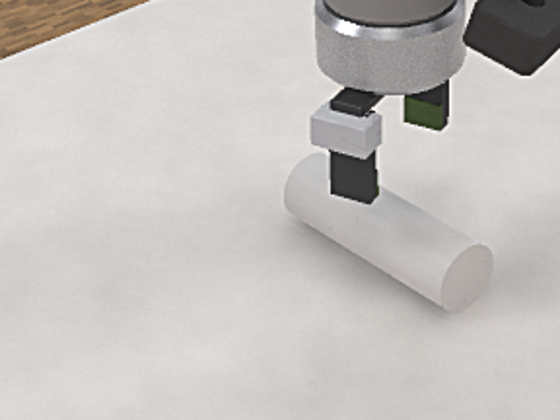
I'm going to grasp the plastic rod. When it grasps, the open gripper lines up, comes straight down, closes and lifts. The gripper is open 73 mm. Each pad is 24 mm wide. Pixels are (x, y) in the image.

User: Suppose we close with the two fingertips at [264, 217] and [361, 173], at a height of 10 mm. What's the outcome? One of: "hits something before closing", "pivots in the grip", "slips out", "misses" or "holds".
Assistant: holds
